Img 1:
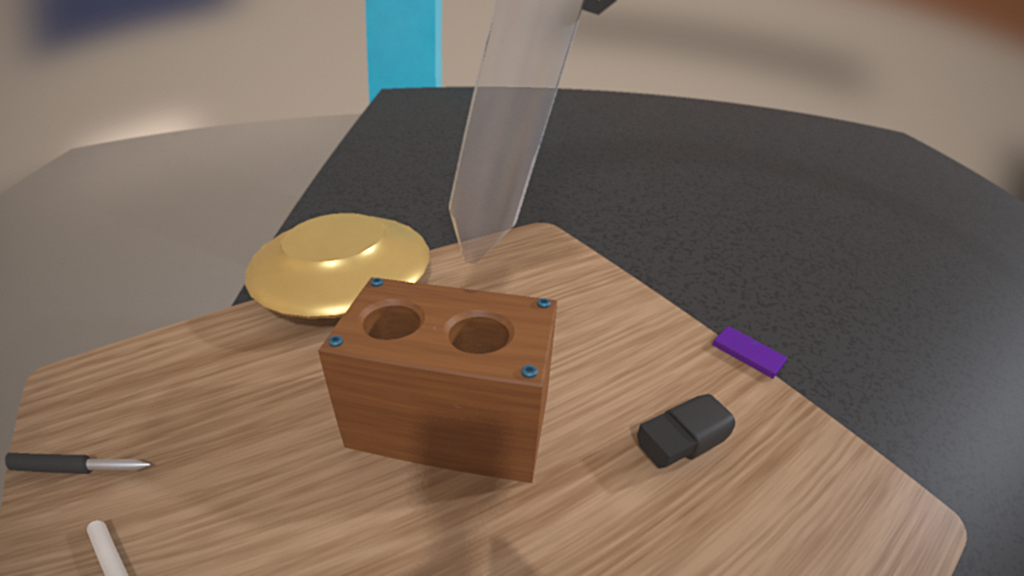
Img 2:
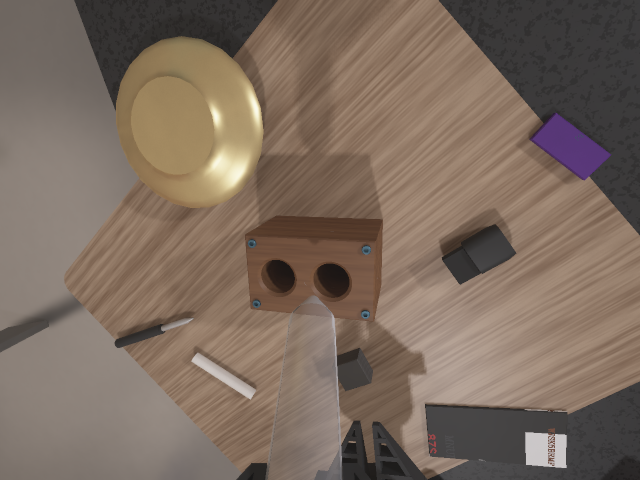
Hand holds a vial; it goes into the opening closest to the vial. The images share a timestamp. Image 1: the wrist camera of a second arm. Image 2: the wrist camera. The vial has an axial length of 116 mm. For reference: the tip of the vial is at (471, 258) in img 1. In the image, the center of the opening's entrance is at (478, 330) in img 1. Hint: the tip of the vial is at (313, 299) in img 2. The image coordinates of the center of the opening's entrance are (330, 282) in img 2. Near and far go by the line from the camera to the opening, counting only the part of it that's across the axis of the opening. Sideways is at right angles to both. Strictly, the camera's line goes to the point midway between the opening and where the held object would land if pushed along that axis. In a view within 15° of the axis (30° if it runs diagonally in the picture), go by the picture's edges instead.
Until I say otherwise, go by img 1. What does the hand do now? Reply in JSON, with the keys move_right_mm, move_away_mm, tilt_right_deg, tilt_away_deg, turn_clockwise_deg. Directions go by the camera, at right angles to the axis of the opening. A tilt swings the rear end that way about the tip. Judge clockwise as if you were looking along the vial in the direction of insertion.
{"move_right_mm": 2.7, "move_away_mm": -2.8, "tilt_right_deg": -11, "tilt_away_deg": 10, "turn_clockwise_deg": 0}
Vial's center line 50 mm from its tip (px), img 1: (502, 136)
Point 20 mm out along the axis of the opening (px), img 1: (478, 288)
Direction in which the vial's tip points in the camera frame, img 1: [-0.24, 0.73, 0.65]
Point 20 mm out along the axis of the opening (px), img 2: (323, 295)
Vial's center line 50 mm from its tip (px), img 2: (309, 363)
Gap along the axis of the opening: 31 mm
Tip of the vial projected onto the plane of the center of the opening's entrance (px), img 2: (325, 278)
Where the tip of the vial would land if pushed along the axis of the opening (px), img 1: (471, 326)
